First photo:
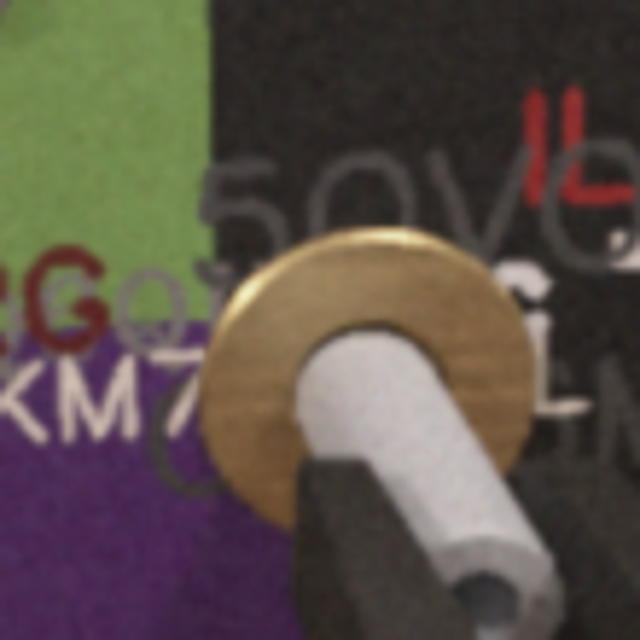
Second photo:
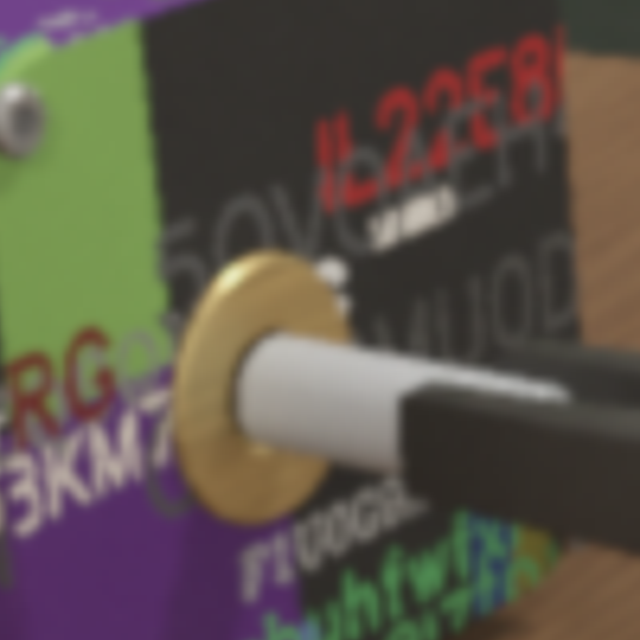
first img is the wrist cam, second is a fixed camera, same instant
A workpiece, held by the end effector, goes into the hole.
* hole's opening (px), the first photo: [370, 394]
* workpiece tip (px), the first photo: [366, 398]
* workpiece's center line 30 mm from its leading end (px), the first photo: [475, 598]
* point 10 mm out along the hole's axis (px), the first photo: [408, 452]
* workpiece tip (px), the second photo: [276, 391]
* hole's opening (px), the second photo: [268, 390]
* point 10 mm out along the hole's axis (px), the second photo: [354, 406]
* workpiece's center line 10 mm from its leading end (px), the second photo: [360, 408]
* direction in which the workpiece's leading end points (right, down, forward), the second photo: [-0.78, -0.16, 0.61]
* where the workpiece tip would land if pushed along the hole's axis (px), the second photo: [263, 389]
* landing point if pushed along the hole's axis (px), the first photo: [360, 390]
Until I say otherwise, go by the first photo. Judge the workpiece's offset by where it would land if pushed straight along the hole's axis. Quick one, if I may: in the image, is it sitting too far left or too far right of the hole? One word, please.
left
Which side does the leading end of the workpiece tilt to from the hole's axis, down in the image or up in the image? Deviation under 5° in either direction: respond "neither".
neither
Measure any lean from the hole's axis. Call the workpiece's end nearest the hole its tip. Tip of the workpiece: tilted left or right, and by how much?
Right by 2°
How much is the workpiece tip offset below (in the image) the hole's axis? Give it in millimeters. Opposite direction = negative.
-0.3
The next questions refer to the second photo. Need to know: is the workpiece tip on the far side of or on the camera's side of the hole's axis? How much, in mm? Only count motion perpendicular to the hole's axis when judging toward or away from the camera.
camera's side, 0.8 mm
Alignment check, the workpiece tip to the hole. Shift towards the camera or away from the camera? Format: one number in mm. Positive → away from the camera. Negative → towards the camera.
0.8
